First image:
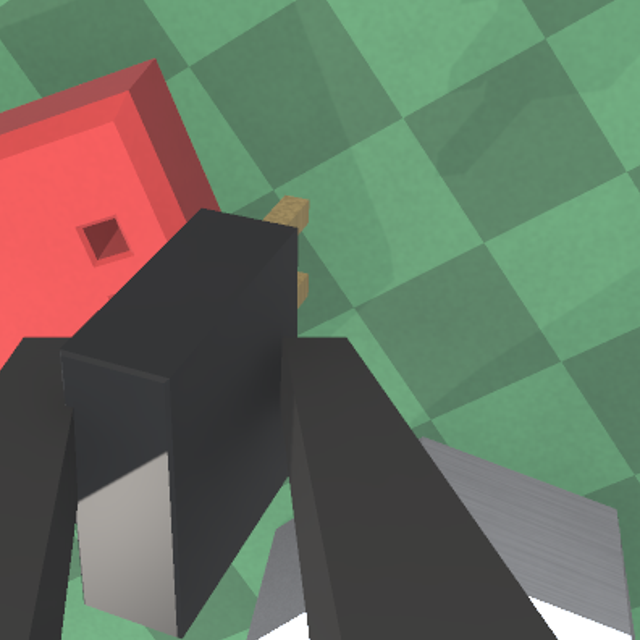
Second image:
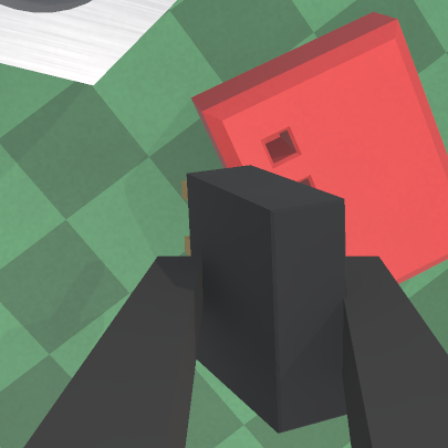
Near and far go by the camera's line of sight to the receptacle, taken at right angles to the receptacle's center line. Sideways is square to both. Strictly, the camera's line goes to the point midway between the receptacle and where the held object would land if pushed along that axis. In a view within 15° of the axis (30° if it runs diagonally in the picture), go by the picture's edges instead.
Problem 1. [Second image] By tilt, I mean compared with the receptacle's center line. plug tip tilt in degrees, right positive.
-13.7
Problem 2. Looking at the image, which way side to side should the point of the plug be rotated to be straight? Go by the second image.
Right
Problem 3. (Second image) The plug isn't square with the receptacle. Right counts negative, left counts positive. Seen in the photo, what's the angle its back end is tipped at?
-13.7°
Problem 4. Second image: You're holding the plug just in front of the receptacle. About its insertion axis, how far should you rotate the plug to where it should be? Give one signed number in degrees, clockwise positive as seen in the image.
-22.7°
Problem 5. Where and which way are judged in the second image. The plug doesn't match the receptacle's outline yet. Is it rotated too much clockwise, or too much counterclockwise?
It's rotated too much clockwise.
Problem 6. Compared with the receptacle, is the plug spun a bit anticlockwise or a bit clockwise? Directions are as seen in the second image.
clockwise
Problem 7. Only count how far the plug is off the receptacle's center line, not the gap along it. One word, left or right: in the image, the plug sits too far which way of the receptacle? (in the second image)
left
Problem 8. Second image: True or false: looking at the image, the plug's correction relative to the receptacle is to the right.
True
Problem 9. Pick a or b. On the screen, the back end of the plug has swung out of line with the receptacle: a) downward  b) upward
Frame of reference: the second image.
b
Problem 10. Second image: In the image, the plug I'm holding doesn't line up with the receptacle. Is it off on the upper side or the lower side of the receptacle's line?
lower
